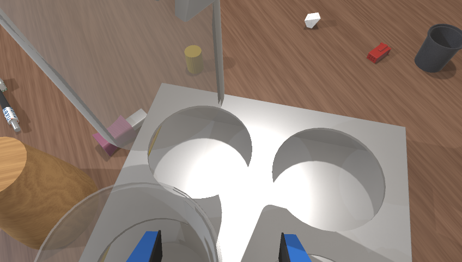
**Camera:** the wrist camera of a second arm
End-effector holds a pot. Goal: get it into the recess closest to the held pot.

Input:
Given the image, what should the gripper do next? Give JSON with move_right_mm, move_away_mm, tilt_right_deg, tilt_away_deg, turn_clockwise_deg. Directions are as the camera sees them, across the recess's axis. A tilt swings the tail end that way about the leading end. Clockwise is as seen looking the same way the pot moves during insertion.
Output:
{"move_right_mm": 12.6, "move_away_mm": 12.8, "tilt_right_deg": 3, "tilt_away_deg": -12, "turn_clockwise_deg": 0}
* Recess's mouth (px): (199, 147)
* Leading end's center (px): (160, 100)
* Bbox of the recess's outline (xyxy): [147, 105, 252, 198]
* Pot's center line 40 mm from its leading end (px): (124, 10)
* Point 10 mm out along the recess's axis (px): (198, 140)
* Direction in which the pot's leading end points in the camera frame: [0.14, 0.67, 0.73]
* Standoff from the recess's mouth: 7.24 cm
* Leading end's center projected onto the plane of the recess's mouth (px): (185, 170)
